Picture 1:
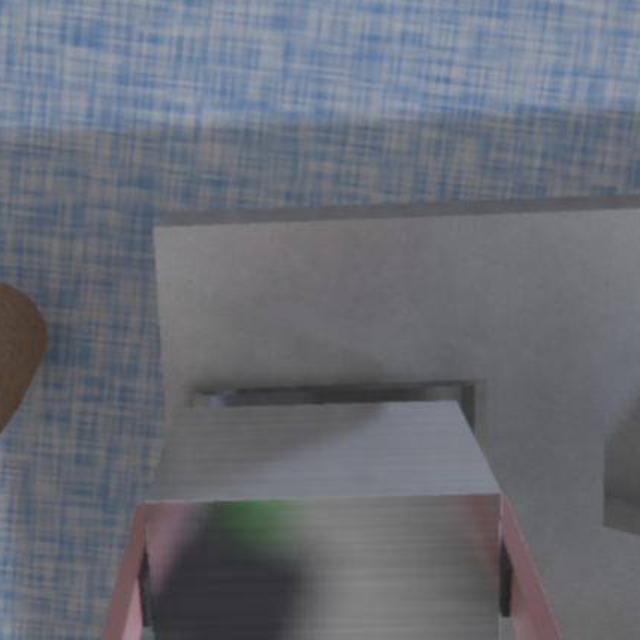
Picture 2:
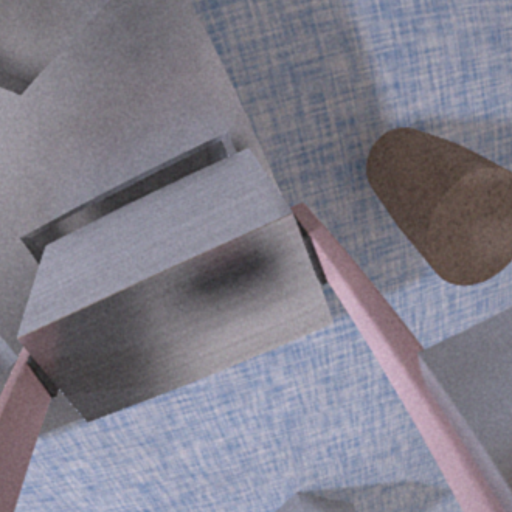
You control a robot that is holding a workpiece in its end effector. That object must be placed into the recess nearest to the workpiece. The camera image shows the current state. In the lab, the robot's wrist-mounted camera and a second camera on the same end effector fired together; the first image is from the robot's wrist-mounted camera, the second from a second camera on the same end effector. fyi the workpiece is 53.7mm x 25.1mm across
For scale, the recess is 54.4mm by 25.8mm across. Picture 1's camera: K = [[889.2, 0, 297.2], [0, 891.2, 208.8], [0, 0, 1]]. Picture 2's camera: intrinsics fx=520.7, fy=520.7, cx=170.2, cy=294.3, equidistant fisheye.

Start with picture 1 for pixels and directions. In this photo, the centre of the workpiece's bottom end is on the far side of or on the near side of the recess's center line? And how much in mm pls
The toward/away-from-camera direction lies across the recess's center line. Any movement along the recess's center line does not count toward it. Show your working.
Picture 1: leading end at [318, 465], recess at [342, 455]
Picture 2: leading end at [167, 239], recess at [146, 233]
Let g be the gap along the axis, d the offset away from picture 1's camera, and s the offset to the right in picture 1
s ≈ -4.9 mm
In picture 1 it looks 1.4 mm out along the axis: 0.41 g + 0.91 d + 0.03 s = 1.4
In picture 2 it looks 1.6 mm out along the axis: 0.43 g - 0.79 d + 0.44 s = 1.6
Solving: g = 6.5 mm, d = -1.2 mm
Final answer: 1.2 mm to the near side
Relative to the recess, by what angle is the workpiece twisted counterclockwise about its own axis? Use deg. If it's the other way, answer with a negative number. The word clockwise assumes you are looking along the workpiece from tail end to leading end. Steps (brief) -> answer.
Across its leading end, its midline runs from [180, 469] to [456, 462]
Matched to the recess, that would run from [180, 471] to [456, 460]
So it's rolled about 1° clockwise
Final answer: -1
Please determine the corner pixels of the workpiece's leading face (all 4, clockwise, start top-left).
[177, 407], [456, 400], [456, 522], [183, 529]
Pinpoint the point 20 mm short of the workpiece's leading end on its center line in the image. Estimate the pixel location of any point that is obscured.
[321, 517]
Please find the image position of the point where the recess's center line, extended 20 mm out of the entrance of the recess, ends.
[348, 503]
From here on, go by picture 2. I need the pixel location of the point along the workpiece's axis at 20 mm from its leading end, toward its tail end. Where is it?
[171, 281]
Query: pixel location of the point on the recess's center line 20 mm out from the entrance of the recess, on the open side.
[148, 273]
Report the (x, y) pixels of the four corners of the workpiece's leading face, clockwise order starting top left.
[46, 245], [248, 147], [286, 235], [97, 320]
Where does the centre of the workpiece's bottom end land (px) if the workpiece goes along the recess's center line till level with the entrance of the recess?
[165, 228]
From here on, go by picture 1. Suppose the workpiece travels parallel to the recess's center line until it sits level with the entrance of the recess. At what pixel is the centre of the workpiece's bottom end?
[317, 452]
